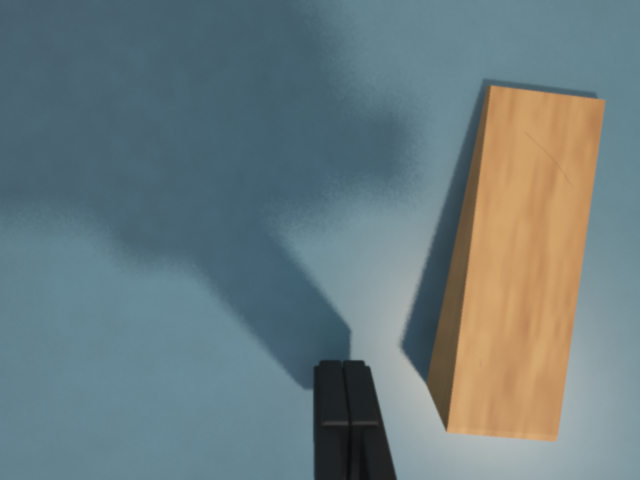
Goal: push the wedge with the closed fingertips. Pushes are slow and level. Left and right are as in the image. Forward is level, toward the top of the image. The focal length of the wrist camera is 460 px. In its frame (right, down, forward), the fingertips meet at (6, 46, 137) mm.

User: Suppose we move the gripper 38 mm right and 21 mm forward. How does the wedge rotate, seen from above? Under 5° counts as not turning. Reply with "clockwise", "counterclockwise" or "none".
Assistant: counterclockwise
